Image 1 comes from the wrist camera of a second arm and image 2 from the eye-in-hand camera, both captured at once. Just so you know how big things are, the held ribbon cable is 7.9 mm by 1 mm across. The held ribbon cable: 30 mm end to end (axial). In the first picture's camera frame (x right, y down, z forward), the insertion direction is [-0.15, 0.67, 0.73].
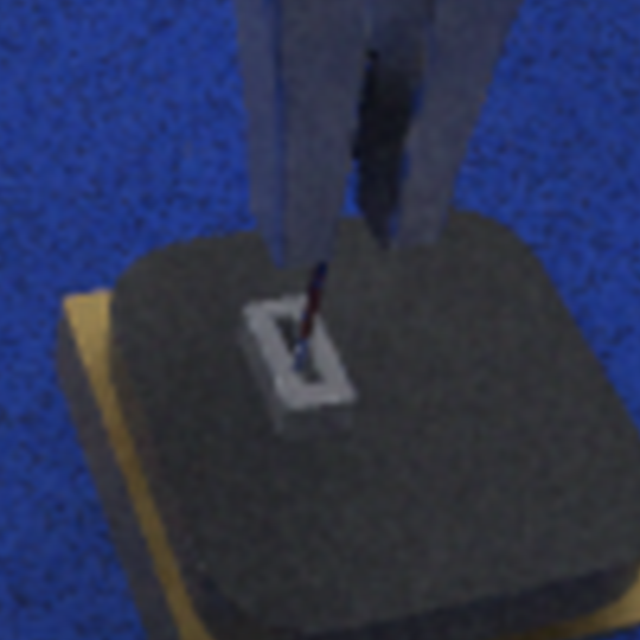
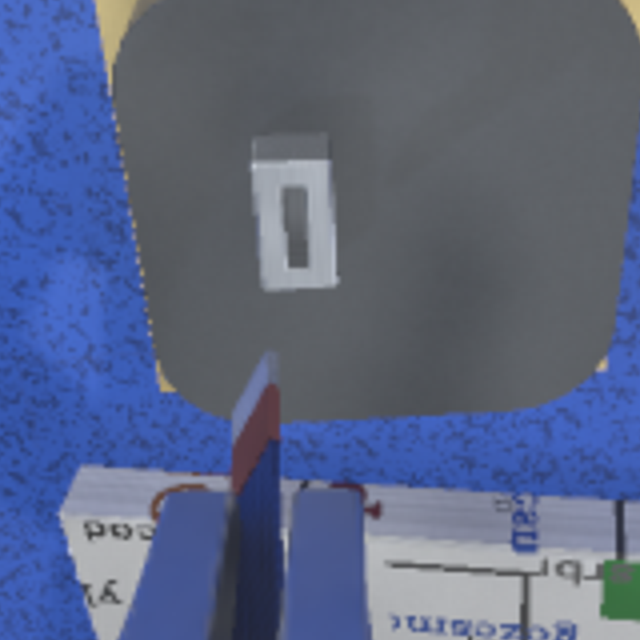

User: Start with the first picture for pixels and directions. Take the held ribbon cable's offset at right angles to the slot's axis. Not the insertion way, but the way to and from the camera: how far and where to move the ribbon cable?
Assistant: 9 mm farther from the camera

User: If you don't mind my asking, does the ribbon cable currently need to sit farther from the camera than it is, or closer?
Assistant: farther

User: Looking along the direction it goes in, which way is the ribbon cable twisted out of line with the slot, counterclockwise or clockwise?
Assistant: It's twisted 26° clockwise out of line.

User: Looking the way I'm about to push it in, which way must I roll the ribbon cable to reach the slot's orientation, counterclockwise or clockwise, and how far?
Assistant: Counterclockwise, 26°.

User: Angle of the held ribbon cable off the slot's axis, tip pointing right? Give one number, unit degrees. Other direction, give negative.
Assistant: -3

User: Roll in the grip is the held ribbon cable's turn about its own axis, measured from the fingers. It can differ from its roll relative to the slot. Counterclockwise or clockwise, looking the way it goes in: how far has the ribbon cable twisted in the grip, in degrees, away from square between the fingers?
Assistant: clockwise, 26 degrees

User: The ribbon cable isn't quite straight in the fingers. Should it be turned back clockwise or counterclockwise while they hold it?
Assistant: It should be turned back counterclockwise, 26 degrees.

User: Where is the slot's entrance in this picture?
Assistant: (299, 348)

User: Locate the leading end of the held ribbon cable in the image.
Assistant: (302, 338)

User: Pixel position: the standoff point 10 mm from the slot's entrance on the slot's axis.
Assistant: (312, 273)

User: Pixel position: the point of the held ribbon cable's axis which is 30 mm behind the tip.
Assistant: (370, 70)

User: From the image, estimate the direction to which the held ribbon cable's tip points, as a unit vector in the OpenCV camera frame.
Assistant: [-0.20, 0.67, 0.71]

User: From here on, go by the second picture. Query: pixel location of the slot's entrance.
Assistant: (295, 229)

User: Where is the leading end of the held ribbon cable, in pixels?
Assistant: (253, 384)

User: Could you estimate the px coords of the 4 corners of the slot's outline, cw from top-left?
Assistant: (281, 188), (303, 187), (308, 269), (287, 270)

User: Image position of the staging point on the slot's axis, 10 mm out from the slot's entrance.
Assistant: (293, 300)

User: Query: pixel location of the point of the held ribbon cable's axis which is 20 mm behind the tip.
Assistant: (257, 584)

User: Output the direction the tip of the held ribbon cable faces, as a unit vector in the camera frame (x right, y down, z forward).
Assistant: [-0.11, -0.53, 0.84]

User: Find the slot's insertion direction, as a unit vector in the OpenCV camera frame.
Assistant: [-0.06, -0.53, 0.85]

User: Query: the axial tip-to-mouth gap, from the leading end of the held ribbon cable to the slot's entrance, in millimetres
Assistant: 11 mm

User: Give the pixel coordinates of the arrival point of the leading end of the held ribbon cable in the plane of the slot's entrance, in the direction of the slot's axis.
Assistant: (259, 304)

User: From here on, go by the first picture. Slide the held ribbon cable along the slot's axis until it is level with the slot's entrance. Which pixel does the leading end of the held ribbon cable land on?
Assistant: (289, 418)

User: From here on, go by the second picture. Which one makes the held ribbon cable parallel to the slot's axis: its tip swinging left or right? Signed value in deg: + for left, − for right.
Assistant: -3

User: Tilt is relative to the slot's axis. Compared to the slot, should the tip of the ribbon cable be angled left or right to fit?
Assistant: Right.

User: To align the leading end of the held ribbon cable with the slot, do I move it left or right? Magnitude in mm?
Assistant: Right, 3 mm

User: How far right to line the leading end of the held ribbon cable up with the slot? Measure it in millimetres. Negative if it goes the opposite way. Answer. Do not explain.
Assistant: 3
